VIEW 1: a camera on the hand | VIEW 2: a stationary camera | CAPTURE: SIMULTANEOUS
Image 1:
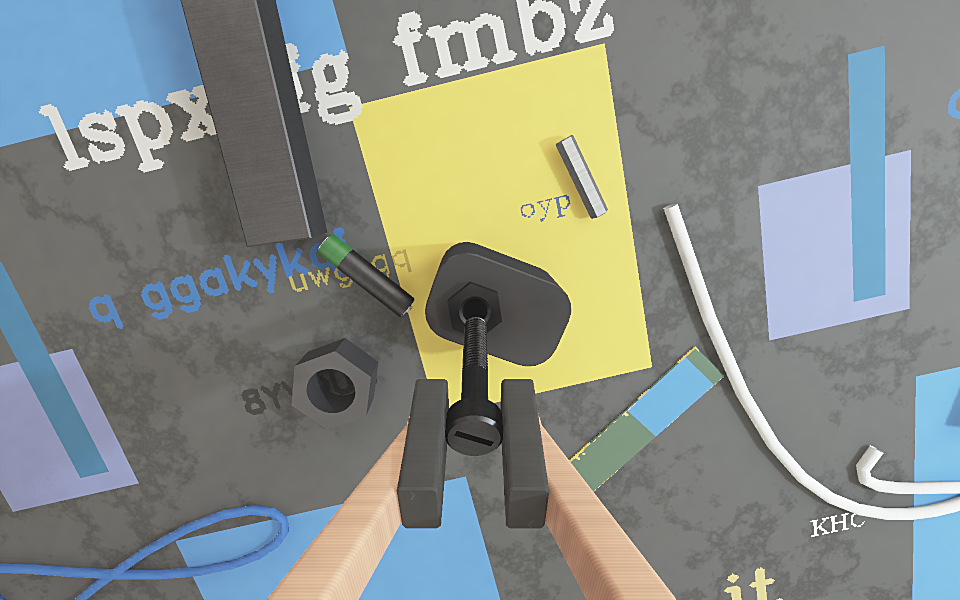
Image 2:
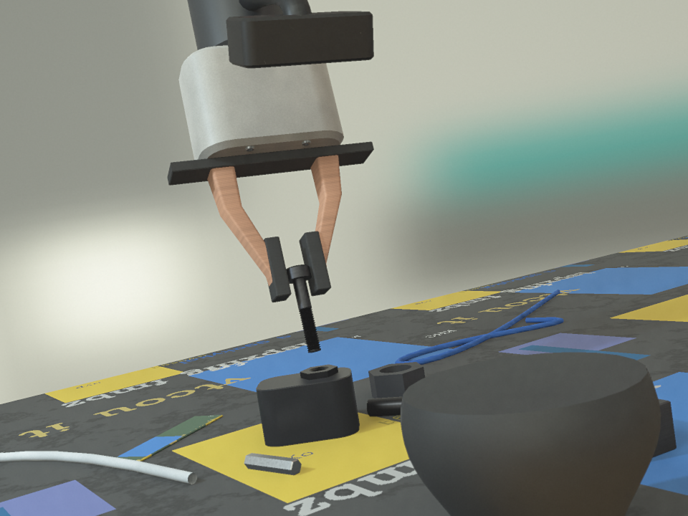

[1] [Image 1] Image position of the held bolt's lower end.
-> [475, 325]
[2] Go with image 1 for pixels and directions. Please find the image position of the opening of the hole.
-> [474, 311]
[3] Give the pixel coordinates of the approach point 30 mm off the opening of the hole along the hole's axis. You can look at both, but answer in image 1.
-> [476, 338]
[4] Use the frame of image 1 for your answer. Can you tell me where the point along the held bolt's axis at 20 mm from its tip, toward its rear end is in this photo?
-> [475, 363]
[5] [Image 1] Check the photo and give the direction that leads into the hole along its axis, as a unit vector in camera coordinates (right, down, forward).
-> [-0.03, -0.25, 0.97]
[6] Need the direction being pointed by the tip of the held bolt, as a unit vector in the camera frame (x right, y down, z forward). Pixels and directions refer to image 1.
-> [0.00, -0.54, 0.84]
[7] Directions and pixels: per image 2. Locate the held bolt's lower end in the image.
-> [314, 351]
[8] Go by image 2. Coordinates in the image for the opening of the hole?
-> [318, 369]
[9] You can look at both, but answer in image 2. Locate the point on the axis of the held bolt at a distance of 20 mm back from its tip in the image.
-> [307, 317]
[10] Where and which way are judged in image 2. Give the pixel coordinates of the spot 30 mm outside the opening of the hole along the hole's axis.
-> [310, 316]
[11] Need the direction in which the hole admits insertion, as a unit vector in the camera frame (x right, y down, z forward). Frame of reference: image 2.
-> [0.15, 0.99, 0.07]
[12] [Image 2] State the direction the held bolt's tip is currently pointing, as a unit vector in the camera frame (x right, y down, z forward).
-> [0.22, 0.95, -0.23]
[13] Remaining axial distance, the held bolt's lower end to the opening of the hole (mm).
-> 9.9 mm
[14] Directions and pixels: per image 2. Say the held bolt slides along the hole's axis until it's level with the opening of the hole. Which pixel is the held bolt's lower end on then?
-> [317, 368]
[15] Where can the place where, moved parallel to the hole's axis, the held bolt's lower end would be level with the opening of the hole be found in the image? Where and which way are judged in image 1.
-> [475, 317]
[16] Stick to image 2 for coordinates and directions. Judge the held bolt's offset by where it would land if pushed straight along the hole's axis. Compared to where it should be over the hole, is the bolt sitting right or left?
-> left
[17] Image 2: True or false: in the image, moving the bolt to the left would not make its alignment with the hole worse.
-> False
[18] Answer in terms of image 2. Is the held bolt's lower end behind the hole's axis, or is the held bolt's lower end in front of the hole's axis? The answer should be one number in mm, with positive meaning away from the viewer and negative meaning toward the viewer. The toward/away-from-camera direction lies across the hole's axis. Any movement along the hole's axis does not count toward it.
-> 2.0
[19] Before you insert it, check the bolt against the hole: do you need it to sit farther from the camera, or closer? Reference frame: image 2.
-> Closer
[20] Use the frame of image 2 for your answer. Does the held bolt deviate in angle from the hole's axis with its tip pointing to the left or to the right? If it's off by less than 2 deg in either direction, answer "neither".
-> right
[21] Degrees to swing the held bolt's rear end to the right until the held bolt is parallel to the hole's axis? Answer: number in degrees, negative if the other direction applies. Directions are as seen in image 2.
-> 3
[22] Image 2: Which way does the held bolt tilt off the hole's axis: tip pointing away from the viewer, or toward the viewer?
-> toward
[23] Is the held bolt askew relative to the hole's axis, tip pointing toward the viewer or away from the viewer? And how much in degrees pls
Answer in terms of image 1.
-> 18 deg toward
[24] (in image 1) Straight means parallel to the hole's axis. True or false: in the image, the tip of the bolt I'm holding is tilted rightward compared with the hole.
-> True
